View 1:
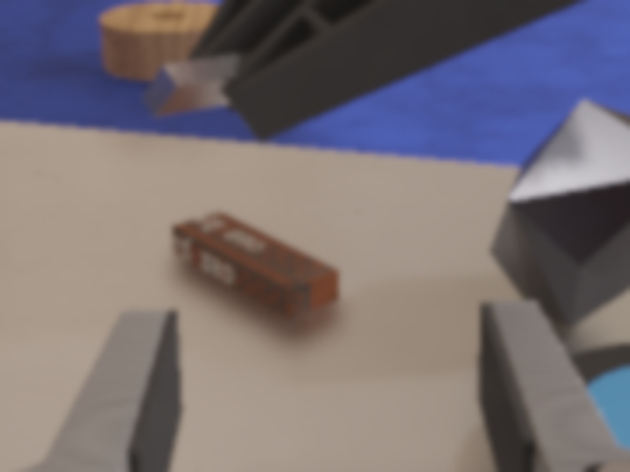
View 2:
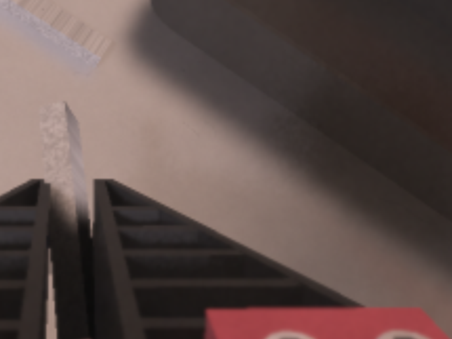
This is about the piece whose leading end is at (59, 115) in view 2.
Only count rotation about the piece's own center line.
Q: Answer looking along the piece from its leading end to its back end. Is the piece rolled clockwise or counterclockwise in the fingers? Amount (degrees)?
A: 18° clockwise

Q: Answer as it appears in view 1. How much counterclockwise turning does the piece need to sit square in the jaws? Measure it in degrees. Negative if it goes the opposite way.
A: 18
